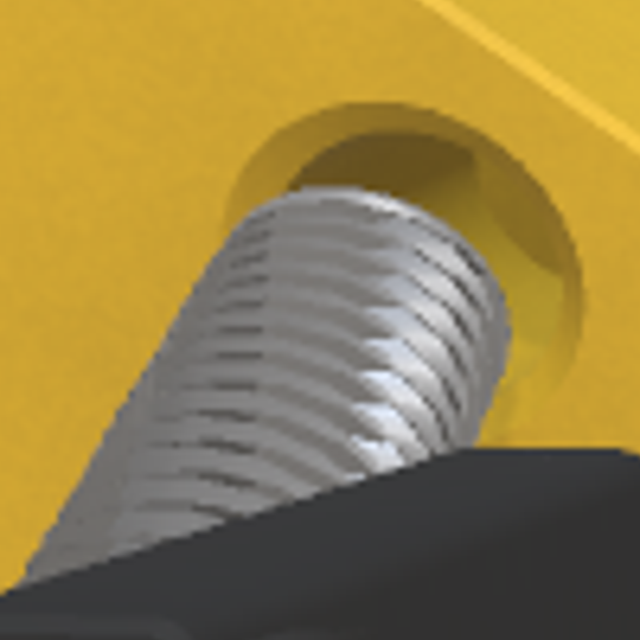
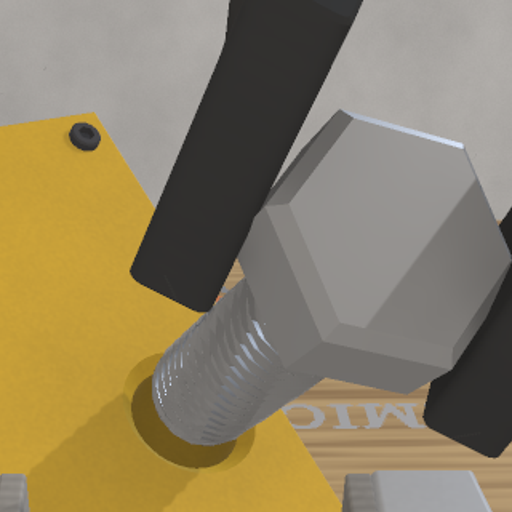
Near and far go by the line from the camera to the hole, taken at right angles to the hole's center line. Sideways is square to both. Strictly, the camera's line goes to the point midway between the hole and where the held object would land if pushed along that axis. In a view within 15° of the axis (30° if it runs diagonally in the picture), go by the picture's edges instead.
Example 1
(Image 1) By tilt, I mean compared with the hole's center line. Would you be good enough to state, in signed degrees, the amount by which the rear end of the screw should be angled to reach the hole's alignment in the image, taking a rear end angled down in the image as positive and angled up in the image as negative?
-18°
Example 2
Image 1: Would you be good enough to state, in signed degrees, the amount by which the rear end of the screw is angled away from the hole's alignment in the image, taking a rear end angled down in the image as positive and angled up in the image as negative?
+18°
